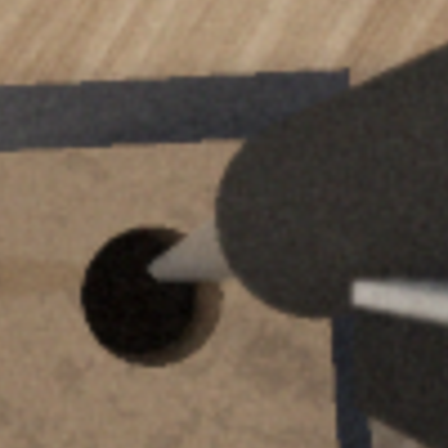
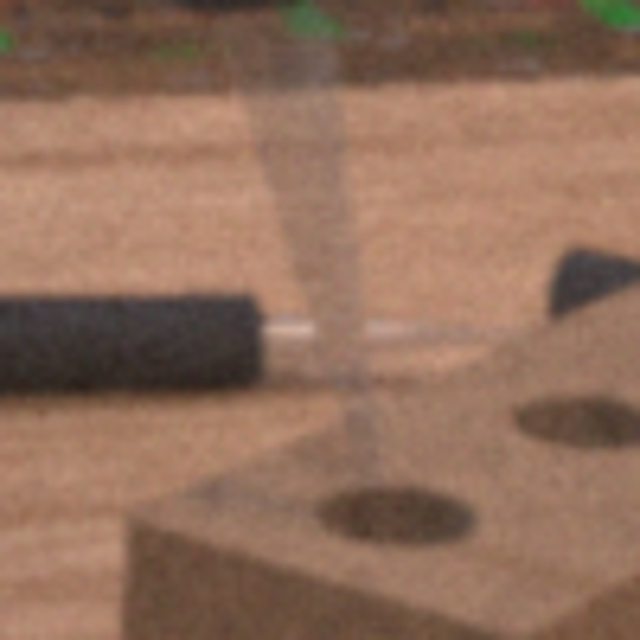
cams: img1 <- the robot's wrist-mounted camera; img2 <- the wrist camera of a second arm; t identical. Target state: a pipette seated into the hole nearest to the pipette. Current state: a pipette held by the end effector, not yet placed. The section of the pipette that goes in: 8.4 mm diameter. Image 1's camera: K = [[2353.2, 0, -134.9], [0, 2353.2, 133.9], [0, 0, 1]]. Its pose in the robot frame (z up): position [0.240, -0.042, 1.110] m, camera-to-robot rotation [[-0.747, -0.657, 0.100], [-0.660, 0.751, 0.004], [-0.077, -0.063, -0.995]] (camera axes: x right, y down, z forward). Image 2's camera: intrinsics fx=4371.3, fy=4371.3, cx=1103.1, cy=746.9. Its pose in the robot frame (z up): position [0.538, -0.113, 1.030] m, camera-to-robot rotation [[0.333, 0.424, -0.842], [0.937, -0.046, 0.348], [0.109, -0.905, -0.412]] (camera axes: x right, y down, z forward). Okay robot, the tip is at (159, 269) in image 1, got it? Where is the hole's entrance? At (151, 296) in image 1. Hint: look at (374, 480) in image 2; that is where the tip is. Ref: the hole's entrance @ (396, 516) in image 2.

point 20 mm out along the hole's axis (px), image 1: (162, 297)
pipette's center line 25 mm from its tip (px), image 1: (251, 238)
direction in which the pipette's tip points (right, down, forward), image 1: [-0.16, 0.15, 0.98]
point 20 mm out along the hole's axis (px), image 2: (407, 266)
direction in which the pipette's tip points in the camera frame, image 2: [0.14, 0.92, 0.38]
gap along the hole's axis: 3.5 mm
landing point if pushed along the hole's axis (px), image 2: (372, 523)
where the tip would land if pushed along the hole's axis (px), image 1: (157, 269)

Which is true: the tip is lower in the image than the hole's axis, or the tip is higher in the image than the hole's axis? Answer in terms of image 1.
higher

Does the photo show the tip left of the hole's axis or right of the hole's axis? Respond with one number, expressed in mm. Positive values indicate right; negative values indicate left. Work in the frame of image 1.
0.5

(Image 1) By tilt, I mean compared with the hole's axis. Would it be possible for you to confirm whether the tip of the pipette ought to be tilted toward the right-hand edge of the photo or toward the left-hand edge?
It ought to be tilted toward the right-hand edge.

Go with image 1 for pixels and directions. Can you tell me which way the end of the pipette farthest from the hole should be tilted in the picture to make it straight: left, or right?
Left

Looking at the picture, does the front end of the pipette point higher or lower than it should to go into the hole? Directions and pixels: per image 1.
lower

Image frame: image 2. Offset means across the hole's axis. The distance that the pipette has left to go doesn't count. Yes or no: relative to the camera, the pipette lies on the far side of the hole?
No
